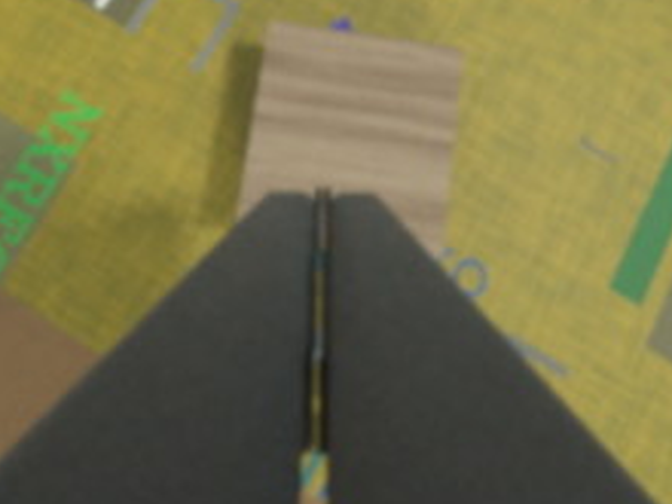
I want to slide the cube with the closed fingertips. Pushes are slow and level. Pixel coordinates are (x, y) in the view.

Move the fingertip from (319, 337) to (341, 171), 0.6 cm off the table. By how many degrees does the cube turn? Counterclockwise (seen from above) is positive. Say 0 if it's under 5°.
0
